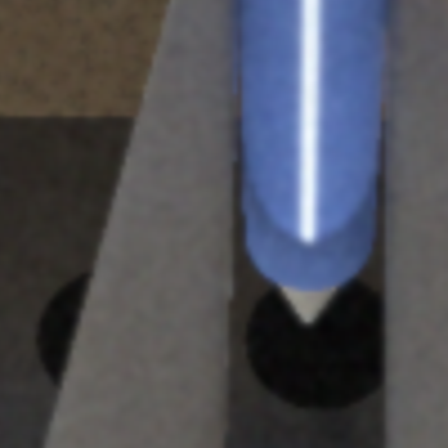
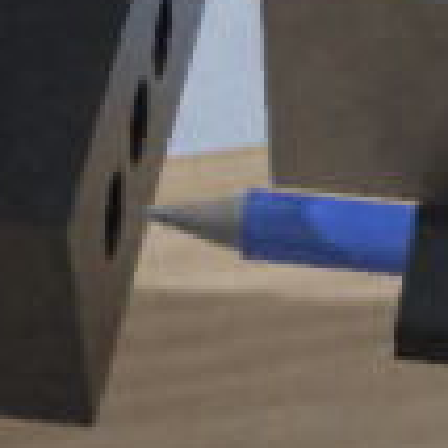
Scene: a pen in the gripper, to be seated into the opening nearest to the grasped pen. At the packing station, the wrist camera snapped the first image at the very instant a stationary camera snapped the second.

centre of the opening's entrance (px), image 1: (321, 339)
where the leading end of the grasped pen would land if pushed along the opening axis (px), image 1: (308, 334)
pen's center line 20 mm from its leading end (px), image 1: (310, 191)
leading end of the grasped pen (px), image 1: (308, 316)
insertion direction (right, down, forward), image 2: [-0.99, -0.11, 0.11]
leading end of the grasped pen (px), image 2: (140, 212)
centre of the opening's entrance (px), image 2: (114, 214)
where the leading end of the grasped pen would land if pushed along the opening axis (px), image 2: (116, 209)
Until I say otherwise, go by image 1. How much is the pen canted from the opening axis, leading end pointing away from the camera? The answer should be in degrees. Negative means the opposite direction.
0
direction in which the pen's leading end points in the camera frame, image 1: [-0.01, 0.53, 0.85]
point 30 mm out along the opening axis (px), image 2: (347, 239)
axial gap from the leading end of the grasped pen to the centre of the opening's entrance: 3.2 mm
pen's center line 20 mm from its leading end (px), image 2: (295, 229)
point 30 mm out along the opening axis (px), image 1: (328, 147)
